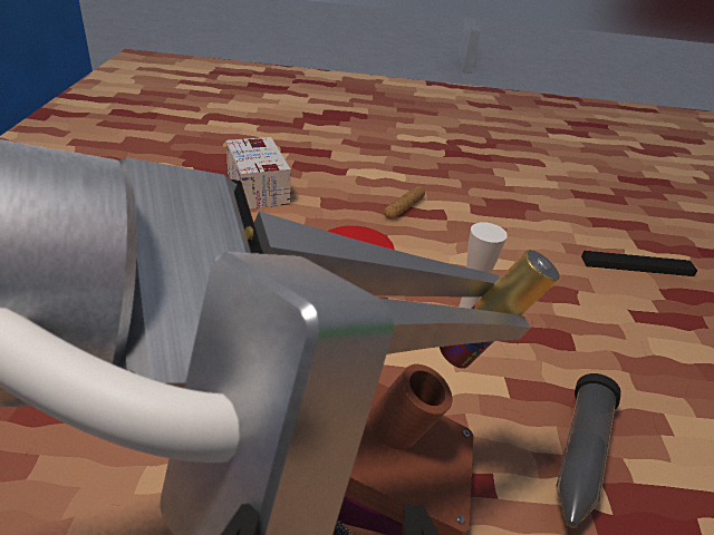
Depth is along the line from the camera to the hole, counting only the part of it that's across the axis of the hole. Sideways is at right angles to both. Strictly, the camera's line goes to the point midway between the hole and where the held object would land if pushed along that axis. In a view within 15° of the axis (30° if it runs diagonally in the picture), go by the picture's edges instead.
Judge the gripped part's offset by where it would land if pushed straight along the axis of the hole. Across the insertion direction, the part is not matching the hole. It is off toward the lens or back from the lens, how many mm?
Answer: Back from the lens, 6.5 mm.
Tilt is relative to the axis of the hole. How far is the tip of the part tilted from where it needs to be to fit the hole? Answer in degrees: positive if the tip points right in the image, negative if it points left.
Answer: -2.1°
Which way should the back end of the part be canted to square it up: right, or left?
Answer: It should be canted left.
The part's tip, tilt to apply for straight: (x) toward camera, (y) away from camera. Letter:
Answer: y
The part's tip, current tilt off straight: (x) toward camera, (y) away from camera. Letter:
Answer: x
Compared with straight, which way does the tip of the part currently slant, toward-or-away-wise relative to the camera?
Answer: Toward the camera
